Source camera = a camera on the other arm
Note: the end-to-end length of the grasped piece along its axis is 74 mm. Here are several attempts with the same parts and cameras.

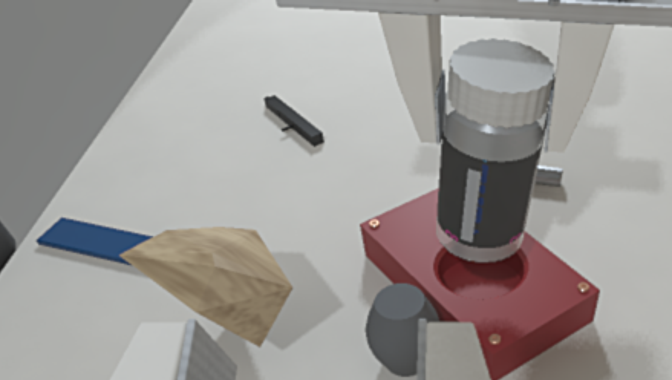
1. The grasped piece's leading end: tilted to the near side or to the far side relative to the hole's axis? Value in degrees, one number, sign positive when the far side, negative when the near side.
1
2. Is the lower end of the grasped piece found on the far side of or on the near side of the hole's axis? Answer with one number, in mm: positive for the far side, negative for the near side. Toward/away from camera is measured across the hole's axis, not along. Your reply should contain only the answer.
-10

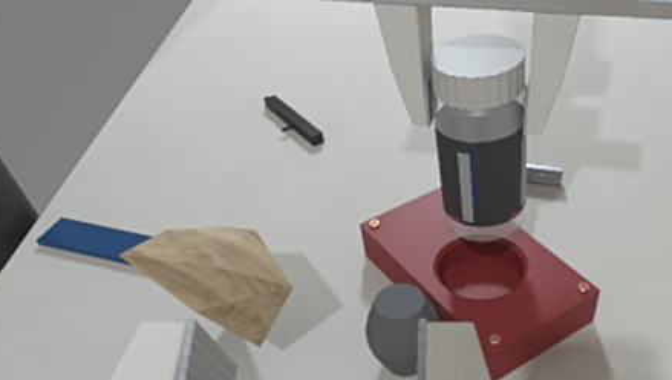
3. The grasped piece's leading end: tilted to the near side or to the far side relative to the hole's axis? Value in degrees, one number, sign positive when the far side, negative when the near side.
-1
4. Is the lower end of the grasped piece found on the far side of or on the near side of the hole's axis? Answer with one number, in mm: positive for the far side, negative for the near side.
13

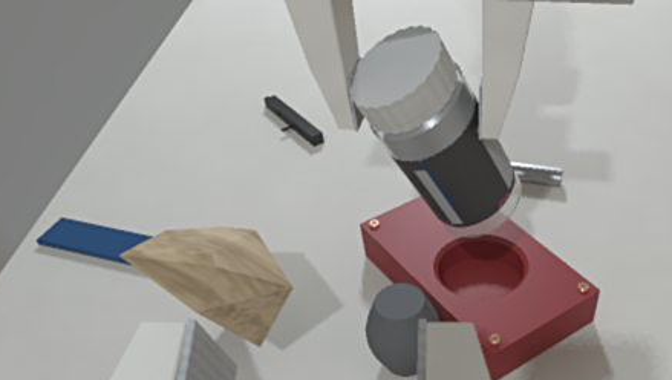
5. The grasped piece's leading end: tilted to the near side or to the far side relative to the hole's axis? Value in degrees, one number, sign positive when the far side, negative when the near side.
13
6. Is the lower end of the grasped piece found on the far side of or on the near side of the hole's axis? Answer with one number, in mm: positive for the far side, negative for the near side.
0

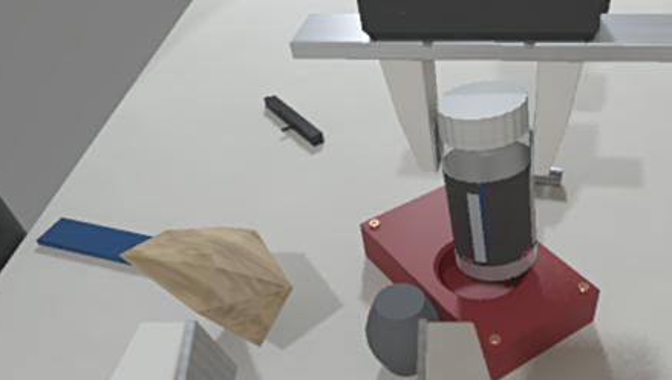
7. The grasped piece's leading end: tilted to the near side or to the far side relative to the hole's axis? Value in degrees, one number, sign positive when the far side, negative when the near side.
-6
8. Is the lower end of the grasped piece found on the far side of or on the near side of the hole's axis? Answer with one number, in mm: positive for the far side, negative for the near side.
-1

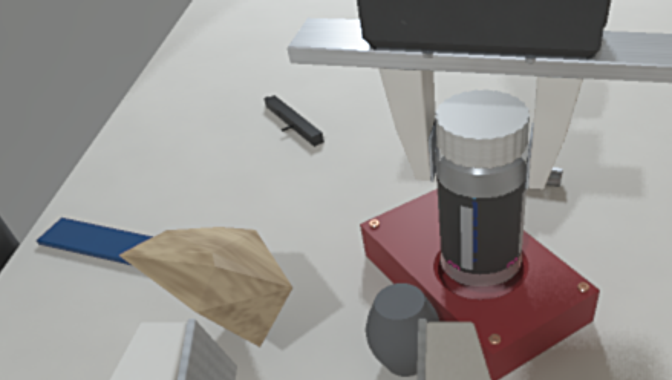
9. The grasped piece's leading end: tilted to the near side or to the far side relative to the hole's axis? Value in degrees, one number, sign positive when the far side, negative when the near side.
0
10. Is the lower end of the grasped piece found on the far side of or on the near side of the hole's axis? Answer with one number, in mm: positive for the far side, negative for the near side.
0

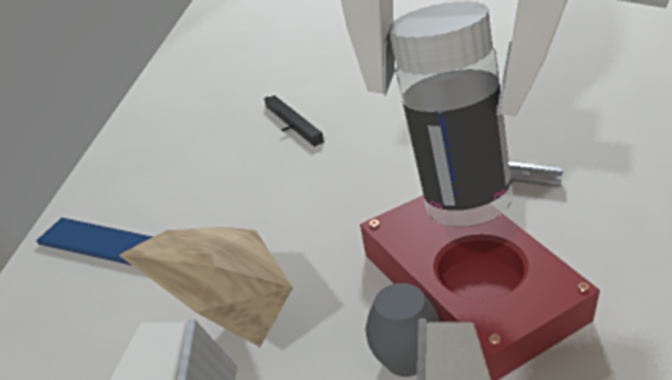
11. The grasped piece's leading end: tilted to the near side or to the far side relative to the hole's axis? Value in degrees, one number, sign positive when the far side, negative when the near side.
-6
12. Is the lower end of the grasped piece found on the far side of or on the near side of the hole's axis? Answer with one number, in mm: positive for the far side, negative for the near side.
0
